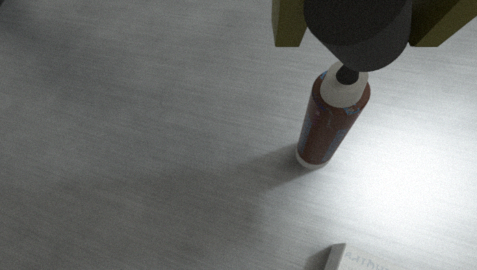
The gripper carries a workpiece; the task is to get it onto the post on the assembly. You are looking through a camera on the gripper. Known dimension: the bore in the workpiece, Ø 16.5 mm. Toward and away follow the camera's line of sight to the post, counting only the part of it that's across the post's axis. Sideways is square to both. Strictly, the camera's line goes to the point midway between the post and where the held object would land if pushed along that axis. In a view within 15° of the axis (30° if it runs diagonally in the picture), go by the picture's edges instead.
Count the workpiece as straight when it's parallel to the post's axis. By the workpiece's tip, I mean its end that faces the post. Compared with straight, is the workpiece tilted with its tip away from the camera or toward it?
It's tilted with its tip away from the camera.
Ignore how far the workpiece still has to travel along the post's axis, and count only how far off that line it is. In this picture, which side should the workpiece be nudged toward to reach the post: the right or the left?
It should be nudged toward the left.
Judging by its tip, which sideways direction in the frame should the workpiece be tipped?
Left
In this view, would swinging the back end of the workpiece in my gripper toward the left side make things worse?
Yes
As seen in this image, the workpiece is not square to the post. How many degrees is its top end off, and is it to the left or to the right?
11.8 degrees, to the left
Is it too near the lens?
Yes
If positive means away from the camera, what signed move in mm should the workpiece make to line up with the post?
+1 mm
